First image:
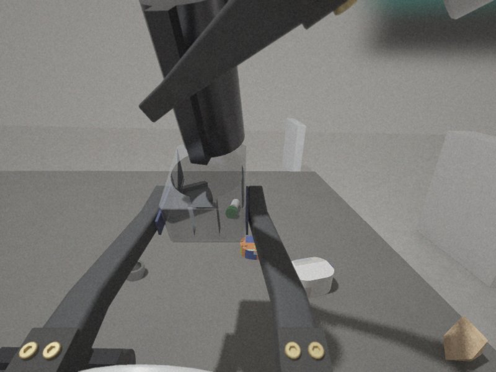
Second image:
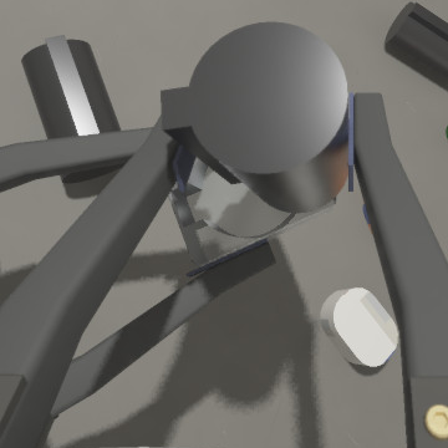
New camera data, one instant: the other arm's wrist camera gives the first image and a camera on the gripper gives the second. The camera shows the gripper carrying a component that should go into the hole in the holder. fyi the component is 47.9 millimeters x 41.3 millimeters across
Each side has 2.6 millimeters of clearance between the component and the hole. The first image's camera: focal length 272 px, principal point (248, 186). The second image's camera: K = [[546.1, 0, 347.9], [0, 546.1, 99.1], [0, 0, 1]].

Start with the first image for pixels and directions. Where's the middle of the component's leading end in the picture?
(214, 137)
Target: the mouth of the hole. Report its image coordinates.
(207, 172)
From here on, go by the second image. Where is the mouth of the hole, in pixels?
(246, 179)
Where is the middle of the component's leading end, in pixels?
(298, 160)
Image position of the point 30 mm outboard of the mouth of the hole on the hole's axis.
(235, 169)
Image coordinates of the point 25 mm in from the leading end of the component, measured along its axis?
(291, 145)
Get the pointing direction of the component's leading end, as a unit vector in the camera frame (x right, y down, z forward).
[0.01, 0.32, 0.95]
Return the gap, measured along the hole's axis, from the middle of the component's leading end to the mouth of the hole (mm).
11.4
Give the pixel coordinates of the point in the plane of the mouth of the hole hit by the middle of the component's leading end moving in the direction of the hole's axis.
(299, 164)
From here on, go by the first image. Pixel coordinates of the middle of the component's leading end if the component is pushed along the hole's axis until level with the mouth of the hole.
(215, 151)
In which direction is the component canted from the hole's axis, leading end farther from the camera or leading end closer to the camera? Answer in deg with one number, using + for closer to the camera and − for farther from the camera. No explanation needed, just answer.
-1
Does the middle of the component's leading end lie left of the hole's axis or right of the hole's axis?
Right
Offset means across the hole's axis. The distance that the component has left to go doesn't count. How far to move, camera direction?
21.5 mm toward the camera.
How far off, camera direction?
21.5 mm too far from the camera.
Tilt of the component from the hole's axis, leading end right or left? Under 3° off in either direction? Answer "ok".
Right
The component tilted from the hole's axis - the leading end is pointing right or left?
Right
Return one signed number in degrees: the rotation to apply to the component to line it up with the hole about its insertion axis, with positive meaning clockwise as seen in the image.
-15
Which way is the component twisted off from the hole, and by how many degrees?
Clockwise, 15°
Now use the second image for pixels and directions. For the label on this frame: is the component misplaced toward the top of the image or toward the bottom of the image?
Top
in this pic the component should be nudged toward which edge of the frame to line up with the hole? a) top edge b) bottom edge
b
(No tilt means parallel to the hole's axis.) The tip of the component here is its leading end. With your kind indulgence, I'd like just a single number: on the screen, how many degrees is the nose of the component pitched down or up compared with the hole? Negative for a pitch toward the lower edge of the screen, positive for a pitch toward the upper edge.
-3°
